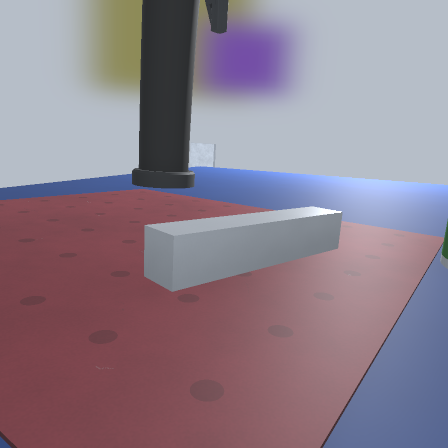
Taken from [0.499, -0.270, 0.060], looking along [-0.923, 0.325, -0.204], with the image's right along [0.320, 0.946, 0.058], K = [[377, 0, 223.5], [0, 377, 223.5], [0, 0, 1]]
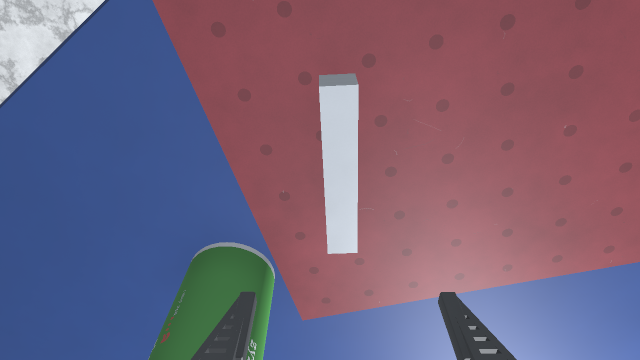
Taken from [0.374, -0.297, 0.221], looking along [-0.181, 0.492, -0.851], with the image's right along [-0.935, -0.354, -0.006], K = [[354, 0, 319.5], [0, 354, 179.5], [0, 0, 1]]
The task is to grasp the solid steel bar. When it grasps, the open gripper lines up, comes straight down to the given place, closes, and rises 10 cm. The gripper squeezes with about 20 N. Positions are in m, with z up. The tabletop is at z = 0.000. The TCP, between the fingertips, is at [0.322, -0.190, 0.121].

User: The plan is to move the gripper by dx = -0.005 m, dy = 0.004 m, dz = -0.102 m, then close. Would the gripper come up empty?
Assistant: No

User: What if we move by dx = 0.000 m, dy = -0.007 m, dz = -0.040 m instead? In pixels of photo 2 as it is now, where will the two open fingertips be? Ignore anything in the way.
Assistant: [272, 224] and [423, 224]

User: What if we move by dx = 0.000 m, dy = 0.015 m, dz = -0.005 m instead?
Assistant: [249, 307] and [418, 307]

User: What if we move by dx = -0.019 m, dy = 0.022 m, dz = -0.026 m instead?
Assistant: [287, 291] and [434, 291]

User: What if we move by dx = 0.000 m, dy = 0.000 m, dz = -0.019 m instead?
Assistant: [263, 263] and [426, 263]

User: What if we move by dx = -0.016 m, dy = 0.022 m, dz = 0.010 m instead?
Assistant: [274, 356] and [450, 357]

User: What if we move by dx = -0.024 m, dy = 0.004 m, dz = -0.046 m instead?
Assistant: [311, 244] and [450, 244]
